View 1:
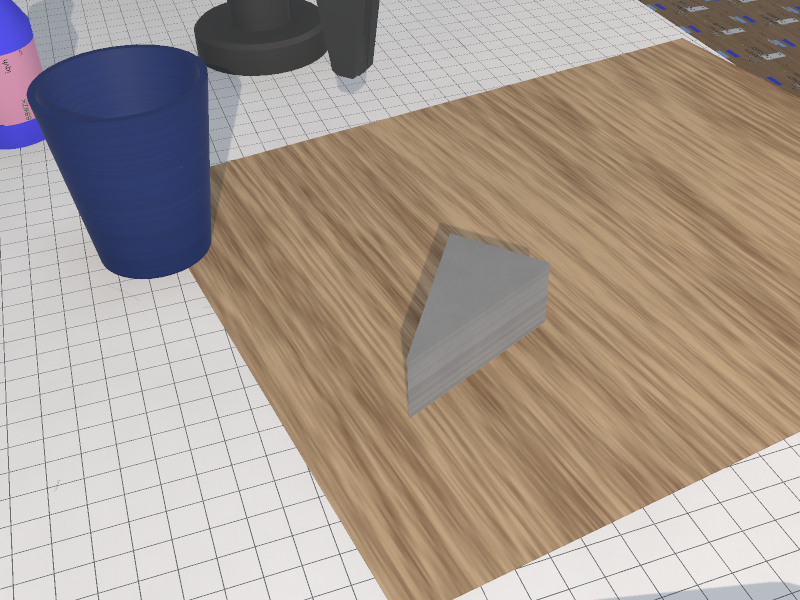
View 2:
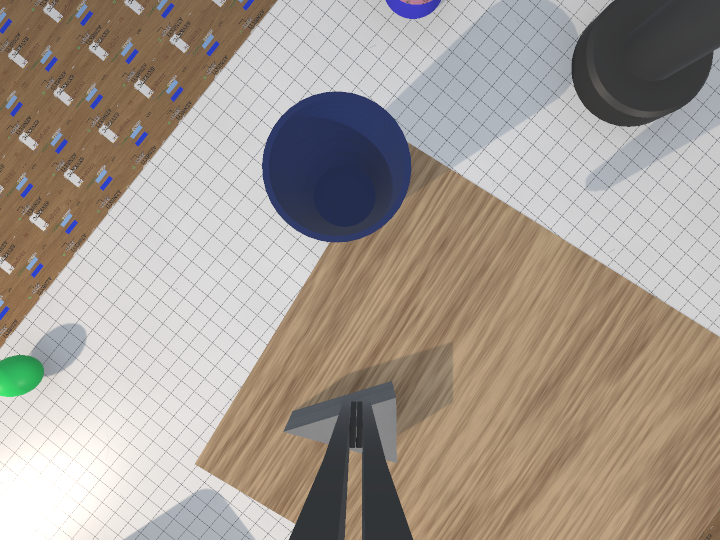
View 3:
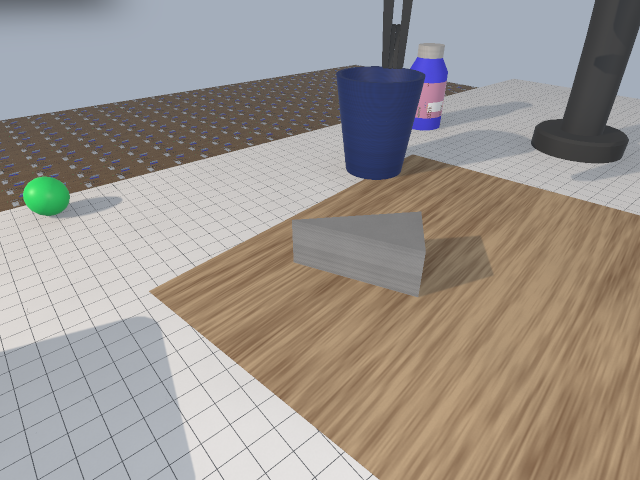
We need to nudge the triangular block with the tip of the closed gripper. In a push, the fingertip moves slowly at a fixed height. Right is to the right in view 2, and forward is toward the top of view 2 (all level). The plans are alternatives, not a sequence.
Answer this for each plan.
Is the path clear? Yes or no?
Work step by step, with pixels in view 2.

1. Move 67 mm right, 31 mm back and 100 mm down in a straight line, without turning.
Path of the gripper's tip: (356, 410) to (447, 391)
Height above the table: 113 mm to 13 mm
Nothing is in the way.
Answer: Yes

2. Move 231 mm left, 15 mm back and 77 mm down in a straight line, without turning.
Path of the gripper's tip: (356, 410) to (23, 381)
Height above the table: 113 mm to 36 mm
Nothing is in the way.
Answer: Yes
